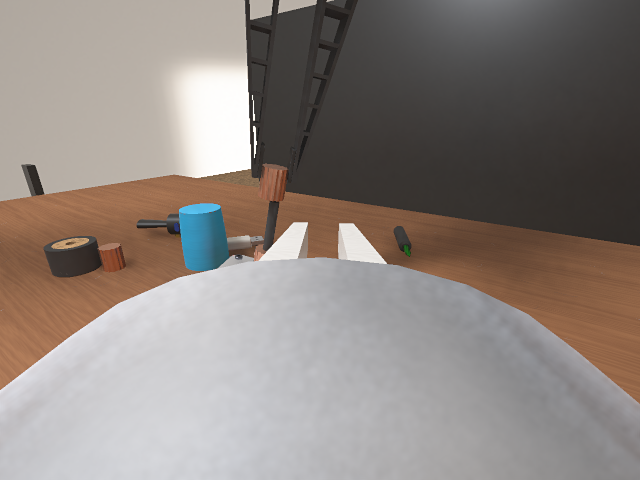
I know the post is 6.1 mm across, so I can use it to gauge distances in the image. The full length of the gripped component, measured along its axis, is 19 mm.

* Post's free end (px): (274, 201)
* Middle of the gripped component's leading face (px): (270, 197)
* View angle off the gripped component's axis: 74 degrees
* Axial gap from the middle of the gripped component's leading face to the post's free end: 2.0 mm
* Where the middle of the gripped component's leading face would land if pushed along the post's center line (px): (270, 200)
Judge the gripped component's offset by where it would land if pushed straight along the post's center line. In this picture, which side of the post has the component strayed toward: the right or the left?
It has strayed toward the left.
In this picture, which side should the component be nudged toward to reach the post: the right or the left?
It should be nudged toward the right.
